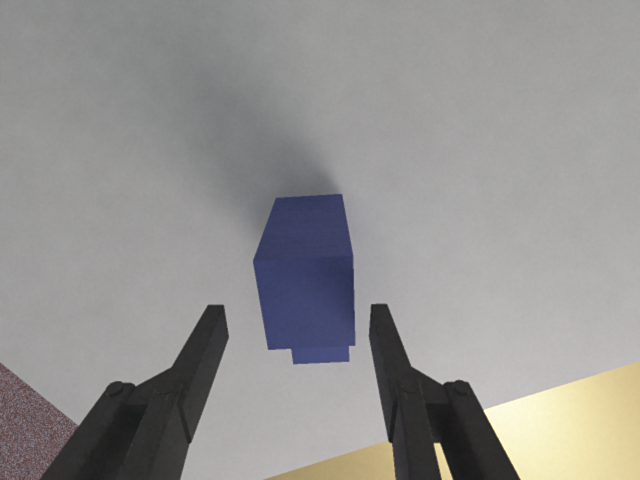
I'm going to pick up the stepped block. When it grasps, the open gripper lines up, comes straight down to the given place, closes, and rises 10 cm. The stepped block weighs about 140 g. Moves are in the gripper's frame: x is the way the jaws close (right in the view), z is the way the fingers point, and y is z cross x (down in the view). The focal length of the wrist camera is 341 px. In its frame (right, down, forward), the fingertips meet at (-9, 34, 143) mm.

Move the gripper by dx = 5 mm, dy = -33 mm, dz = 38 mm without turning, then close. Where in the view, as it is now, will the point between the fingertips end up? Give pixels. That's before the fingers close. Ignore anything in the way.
(310, 215)

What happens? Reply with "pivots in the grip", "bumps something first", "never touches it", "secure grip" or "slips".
secure grip

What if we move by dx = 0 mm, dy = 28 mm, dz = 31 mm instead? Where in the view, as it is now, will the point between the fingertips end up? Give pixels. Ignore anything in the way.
(303, 324)

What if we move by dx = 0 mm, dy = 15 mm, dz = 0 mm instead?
(299, 348)

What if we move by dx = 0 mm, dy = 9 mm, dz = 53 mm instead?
(304, 273)

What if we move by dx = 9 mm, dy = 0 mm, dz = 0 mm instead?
(319, 321)
